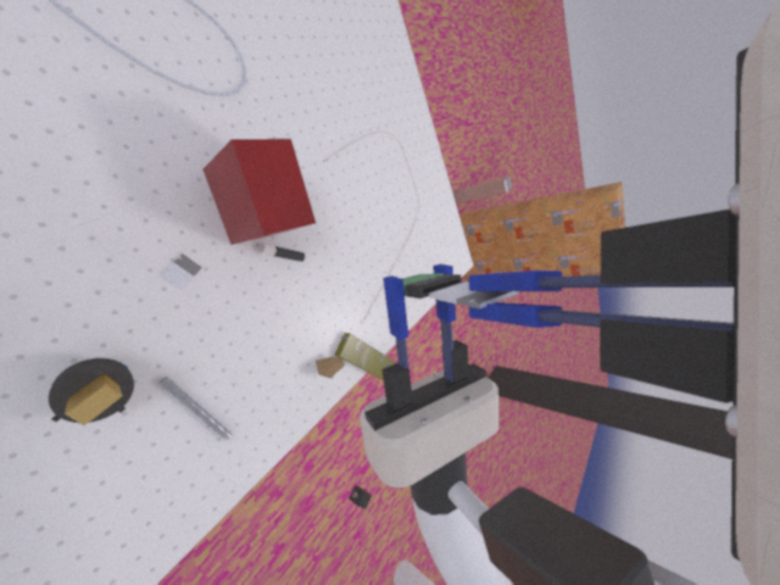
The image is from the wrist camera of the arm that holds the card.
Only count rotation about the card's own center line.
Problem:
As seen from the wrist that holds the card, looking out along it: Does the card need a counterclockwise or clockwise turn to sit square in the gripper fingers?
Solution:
Clockwise
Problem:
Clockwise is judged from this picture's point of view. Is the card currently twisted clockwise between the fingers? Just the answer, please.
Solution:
No
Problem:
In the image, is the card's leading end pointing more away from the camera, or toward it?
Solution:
Away
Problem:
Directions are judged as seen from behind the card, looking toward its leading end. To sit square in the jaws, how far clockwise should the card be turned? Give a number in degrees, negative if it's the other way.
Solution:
+14
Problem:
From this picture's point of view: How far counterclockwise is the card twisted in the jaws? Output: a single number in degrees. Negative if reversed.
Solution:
+14
